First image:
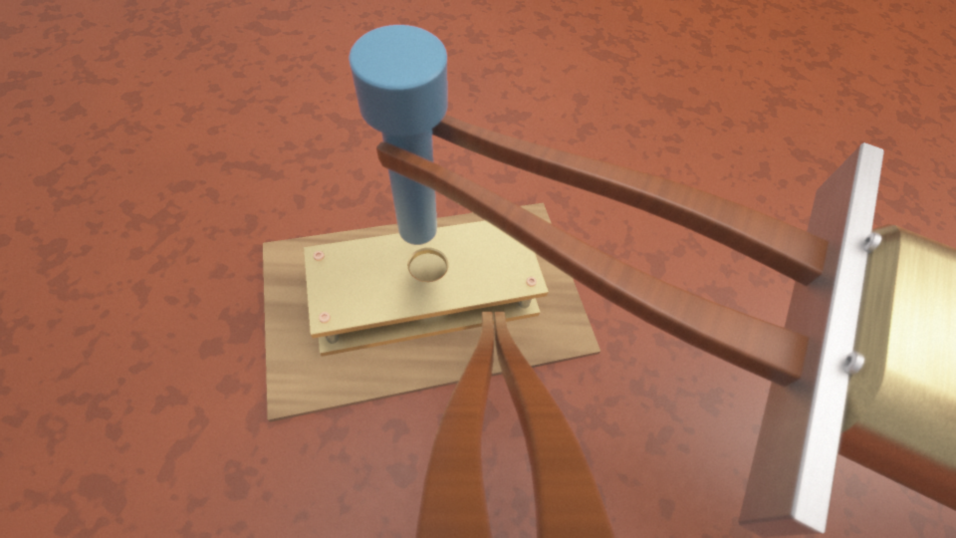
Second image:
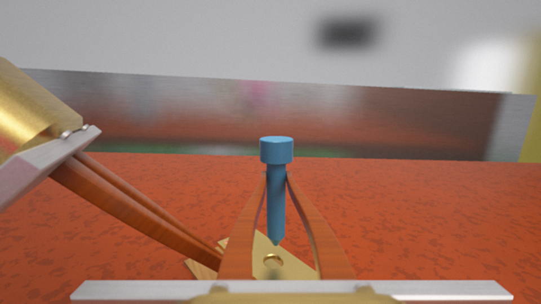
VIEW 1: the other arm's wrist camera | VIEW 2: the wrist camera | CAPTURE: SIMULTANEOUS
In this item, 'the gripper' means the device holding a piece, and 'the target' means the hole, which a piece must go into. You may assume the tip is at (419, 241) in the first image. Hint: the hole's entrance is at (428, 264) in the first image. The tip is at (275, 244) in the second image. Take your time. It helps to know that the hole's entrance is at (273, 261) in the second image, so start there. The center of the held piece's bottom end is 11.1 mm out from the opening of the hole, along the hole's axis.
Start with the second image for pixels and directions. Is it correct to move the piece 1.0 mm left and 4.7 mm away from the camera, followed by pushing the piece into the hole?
Not yet. That move goes the wrong way. Swing the piece's back end 3° right, pivoting on its tip. Shift the piece 1.0 mm left and 4.7 mm towards the camera. Then slide it straight in.
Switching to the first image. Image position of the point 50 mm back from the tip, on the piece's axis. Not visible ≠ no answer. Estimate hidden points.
(409, 150)
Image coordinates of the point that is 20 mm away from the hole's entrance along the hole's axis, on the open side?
(427, 235)
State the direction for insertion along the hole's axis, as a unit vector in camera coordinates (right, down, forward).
[-0.08, 0.52, 0.85]
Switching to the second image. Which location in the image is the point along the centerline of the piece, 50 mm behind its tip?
(276, 183)
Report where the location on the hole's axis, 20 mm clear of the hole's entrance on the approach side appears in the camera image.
(274, 238)
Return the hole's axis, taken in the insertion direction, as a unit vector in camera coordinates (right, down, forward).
[-0.05, 0.97, 0.23]
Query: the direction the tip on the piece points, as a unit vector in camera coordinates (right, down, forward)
[0.00, 0.98, 0.21]
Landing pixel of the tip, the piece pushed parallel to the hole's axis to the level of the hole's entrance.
(274, 257)
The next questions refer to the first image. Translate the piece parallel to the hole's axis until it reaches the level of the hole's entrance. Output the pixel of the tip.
(419, 257)
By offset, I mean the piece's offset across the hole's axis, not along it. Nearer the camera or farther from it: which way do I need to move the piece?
Nearer the camera.
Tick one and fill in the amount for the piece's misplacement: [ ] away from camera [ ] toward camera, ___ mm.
Away from camera, 3.6 mm
